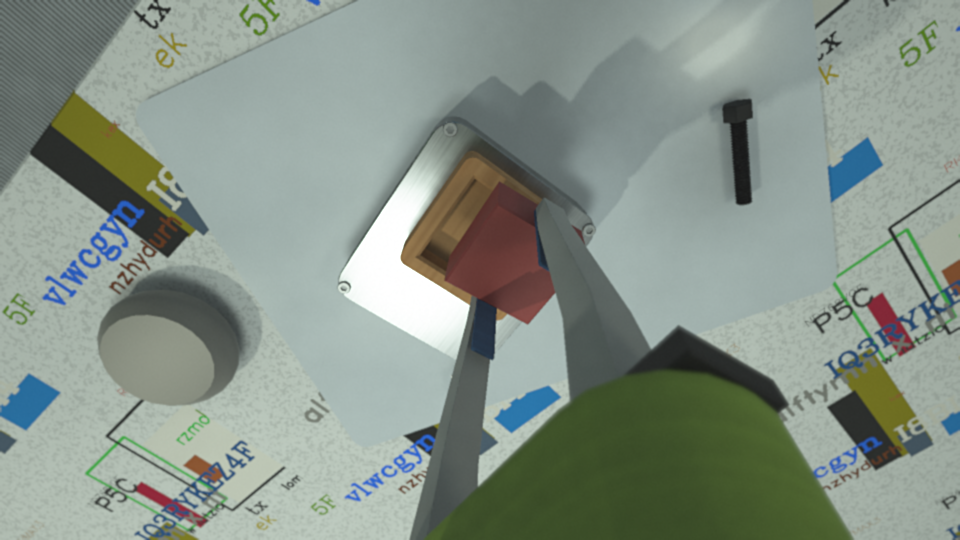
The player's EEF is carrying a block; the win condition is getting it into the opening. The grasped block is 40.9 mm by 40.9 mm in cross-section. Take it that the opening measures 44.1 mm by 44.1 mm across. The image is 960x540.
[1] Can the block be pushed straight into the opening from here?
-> No. Tilt the block's back end 7 degrees to the right and 6 degrees toward the viewer, pivoting on its leading end. Roll it 5 degrees clockwise, as seen from its back end. Move the block 13 mm to the left and 3 mm away from the viewer. Then slide it straight in.
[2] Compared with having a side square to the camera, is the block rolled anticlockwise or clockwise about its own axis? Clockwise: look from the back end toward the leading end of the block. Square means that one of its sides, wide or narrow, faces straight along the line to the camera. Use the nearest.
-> Clockwise
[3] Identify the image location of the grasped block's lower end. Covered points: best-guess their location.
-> [514, 242]
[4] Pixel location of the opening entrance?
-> [485, 245]
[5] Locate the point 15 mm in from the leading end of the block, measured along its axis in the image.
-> [514, 259]
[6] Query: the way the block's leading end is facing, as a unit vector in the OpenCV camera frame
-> [0.06, -0.53, 0.85]
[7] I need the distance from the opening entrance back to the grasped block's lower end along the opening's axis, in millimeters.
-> 12
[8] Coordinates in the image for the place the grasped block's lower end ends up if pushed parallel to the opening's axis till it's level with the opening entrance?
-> [511, 232]
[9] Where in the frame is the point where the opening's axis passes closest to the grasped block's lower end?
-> [487, 255]
